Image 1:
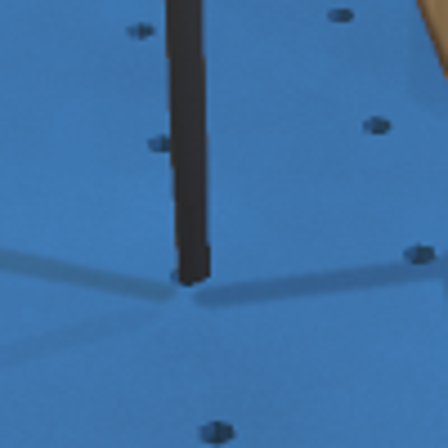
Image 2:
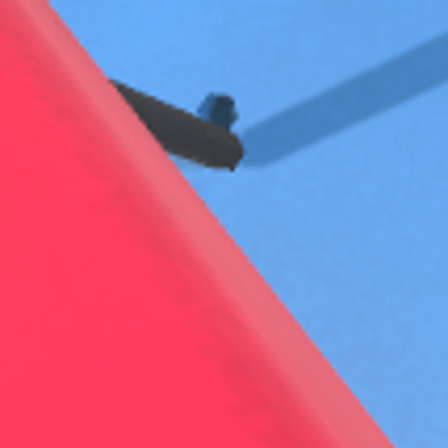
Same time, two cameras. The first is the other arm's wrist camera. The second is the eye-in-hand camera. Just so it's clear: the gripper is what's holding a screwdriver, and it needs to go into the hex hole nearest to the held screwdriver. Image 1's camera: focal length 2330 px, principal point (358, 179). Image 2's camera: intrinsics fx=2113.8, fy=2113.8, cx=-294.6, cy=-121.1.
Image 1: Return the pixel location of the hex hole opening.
(187, 276)
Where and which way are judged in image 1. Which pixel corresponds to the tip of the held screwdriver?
(193, 275)
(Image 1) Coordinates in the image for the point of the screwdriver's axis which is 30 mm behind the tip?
(184, 22)
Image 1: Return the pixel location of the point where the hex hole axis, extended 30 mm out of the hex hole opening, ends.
(177, 29)
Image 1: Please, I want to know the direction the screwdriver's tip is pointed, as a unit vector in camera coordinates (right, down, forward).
[-0.01, 0.83, 0.56]
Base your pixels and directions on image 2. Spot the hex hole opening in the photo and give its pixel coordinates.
(217, 113)
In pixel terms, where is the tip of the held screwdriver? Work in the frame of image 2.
(225, 151)
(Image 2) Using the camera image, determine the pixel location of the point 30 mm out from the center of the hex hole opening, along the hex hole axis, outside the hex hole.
(83, 54)
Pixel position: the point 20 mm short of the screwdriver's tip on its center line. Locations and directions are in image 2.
(138, 116)
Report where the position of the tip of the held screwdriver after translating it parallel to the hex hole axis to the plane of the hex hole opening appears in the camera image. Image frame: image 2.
(237, 156)
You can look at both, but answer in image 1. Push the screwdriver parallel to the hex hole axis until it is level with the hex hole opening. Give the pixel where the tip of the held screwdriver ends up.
(194, 299)
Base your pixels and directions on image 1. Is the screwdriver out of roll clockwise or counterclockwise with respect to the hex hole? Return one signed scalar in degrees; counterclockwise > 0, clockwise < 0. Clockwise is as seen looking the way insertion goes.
4
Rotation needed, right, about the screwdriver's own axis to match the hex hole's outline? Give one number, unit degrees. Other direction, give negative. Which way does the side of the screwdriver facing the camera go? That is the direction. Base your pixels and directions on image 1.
-4
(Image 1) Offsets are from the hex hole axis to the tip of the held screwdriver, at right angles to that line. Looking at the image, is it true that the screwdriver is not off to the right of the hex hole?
No
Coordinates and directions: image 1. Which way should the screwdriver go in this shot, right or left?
It should go left.
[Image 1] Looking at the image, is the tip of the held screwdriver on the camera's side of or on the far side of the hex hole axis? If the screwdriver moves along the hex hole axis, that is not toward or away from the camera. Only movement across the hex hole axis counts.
camera's side
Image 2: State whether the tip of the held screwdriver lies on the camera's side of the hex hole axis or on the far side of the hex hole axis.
camera's side
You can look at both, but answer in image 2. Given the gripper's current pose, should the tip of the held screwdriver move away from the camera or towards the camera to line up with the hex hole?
away
